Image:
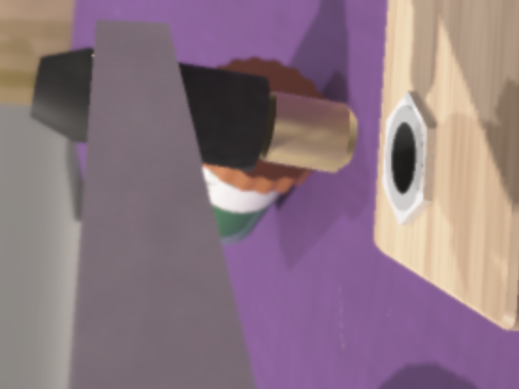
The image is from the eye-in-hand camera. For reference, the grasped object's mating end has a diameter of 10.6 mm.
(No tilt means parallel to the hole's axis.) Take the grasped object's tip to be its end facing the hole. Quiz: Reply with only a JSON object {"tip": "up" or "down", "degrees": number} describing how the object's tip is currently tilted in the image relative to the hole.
{"tip": "down", "degrees": 6}
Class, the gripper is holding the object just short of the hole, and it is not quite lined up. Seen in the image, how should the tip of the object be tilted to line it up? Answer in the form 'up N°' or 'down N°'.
up 6°
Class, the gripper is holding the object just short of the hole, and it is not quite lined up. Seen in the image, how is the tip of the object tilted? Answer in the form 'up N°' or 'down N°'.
down 6°
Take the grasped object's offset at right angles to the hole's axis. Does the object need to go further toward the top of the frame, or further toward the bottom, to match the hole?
Further toward the bottom
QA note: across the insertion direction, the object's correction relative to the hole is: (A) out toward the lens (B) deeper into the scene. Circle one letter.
B
